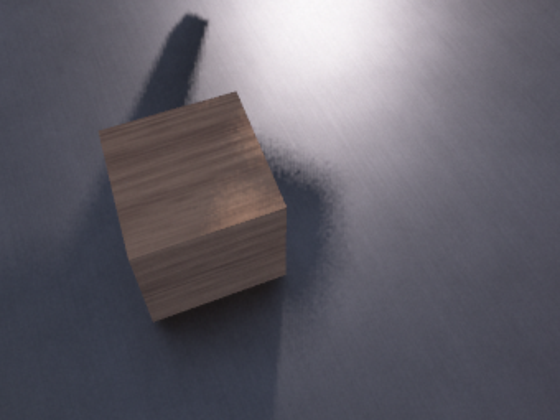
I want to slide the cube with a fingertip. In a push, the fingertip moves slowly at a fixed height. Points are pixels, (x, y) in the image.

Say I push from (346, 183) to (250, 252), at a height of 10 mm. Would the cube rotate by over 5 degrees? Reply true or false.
true
